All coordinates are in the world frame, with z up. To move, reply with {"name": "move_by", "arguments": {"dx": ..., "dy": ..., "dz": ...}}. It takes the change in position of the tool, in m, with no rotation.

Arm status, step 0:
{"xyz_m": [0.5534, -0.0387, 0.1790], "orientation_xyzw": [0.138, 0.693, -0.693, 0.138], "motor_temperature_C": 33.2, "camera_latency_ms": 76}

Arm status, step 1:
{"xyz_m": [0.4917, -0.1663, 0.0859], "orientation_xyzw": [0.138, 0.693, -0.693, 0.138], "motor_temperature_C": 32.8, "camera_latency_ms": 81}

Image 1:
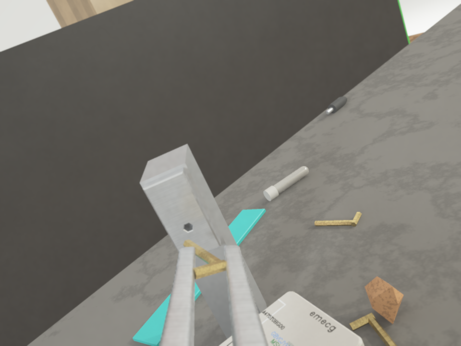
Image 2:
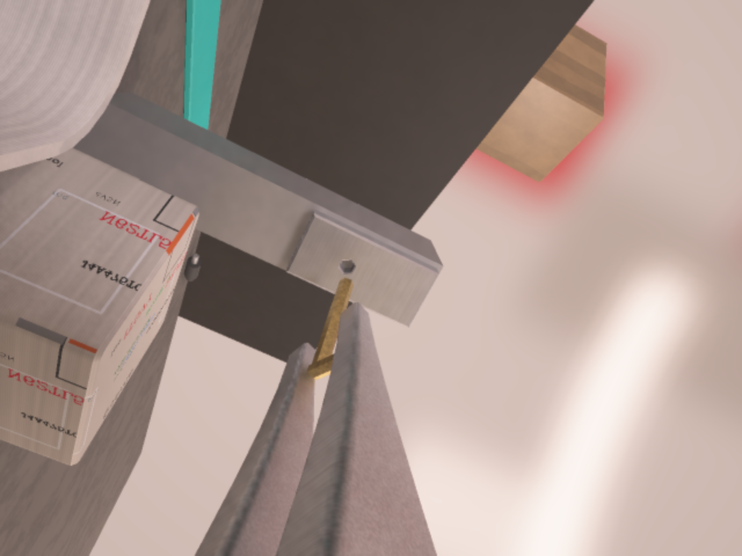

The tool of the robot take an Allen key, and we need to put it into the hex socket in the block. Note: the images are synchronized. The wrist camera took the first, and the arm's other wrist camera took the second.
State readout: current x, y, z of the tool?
[0.4917, -0.1663, 0.0859]
